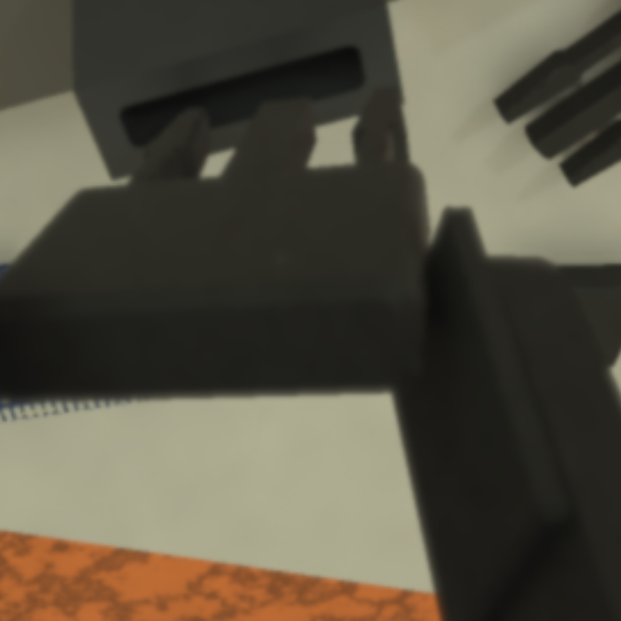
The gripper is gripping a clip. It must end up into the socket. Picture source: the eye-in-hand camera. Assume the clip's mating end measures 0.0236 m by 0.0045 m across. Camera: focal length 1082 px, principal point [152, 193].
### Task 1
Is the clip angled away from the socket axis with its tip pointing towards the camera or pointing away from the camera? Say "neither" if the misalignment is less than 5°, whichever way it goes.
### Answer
away
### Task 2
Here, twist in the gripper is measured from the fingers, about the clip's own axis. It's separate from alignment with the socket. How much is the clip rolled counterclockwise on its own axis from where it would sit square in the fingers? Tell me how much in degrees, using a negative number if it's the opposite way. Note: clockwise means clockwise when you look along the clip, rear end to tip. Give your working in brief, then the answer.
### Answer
Across its tip, its midline runs from [187, 130] to [401, 108]
Square in the fingers, that would run from [185, 105] to [400, 135]
So it's rolled about 14° counterclockwise
So: 14
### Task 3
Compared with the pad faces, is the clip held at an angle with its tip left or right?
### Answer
right
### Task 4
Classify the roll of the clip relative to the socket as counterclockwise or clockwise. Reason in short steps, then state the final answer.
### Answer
Across its tip, its midline runs from [187, 130] to [401, 108]
Matched to the socket, that would run from [188, 137] to [400, 101]
So it's rolled about 4° clockwise
So: clockwise
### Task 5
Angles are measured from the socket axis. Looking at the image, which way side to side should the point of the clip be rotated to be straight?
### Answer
Left
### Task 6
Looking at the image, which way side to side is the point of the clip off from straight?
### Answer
Right
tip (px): [290, 120]
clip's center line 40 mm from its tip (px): [203, 299]
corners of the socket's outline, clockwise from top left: [115, 108], [358, 42], [367, 87], [132, 150]
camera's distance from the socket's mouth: 11.0 cm
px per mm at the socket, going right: 10.0
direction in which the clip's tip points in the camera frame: [0.26, -0.35, 0.90]
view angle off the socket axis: 38°
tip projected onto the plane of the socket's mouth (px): [284, 95]
